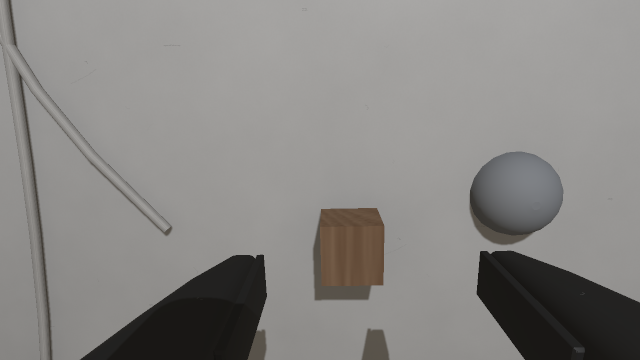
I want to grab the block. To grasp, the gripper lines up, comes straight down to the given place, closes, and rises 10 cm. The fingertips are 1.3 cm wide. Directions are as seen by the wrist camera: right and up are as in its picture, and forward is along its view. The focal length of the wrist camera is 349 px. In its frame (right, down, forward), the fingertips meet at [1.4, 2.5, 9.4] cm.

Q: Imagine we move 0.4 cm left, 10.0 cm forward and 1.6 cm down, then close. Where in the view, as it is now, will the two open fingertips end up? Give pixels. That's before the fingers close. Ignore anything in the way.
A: [287, 254] and [389, 252]

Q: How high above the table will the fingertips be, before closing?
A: 1.5 cm

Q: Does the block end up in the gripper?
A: Yes
